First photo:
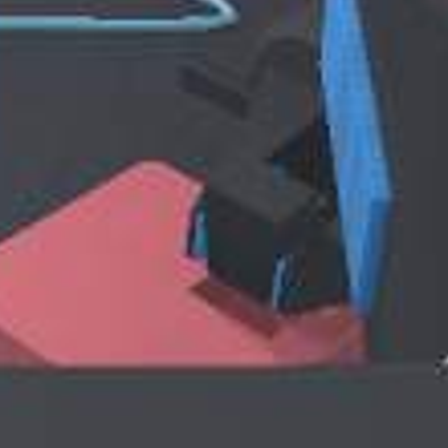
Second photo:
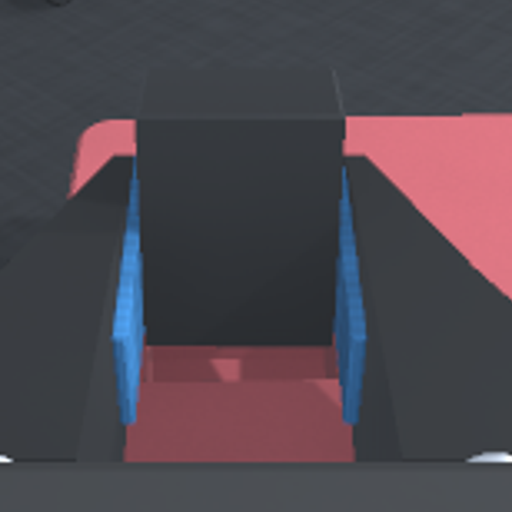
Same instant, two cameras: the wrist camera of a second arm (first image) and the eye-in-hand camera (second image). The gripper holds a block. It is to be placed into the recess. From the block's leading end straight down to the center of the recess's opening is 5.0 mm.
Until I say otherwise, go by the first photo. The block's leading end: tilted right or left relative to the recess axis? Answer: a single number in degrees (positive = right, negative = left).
6

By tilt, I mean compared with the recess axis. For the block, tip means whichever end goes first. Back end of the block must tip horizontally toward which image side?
Right

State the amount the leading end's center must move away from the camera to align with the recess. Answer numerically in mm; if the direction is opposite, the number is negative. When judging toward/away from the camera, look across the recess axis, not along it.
-2.0

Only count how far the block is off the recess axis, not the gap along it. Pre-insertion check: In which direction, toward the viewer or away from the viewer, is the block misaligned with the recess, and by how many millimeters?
Away from the viewer, 2.0 mm

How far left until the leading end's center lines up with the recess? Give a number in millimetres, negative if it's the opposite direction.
1.5

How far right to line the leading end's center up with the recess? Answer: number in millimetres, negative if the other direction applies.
-1.5

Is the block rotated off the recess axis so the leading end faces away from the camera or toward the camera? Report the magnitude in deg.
8° away

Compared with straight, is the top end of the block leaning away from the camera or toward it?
Toward

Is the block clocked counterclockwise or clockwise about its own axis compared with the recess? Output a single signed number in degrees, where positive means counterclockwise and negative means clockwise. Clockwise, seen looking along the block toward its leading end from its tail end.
-1

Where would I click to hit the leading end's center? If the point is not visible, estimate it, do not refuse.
(260, 277)

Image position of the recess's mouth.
(250, 298)

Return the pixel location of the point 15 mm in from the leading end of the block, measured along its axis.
(260, 230)

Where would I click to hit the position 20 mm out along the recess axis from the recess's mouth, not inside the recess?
(261, 228)

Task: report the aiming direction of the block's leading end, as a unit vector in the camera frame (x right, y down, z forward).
[0.04, 0.80, 0.60]

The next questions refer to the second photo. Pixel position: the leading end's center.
(238, 315)

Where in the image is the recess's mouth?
(240, 330)

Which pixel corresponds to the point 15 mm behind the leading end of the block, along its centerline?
(239, 202)

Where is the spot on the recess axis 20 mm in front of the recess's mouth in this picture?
(240, 201)

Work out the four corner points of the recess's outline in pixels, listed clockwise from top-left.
(148, 289), (328, 287), (339, 375), (143, 378)

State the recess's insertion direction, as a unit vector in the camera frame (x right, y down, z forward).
[0.00, 0.78, 0.62]

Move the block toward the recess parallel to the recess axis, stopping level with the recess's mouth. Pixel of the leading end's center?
(238, 345)

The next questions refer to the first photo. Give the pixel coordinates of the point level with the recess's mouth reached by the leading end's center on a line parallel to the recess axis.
(257, 293)
